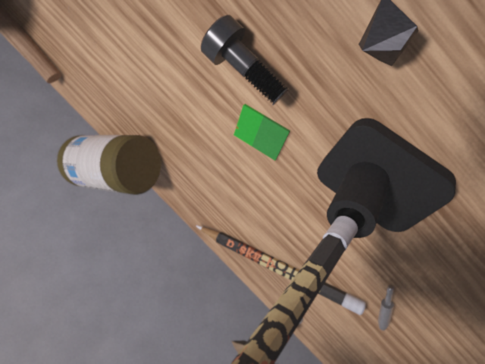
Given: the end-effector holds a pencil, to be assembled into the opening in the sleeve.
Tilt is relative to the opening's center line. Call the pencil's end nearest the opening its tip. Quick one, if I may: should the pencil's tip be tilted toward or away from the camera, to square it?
Toward
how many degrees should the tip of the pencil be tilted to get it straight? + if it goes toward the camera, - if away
+4°
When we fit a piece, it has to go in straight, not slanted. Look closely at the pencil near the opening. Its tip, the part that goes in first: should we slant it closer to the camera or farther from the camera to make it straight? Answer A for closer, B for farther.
A
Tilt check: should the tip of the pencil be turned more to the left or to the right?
left
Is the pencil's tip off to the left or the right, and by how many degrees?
The right, 7°
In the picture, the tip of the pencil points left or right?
right
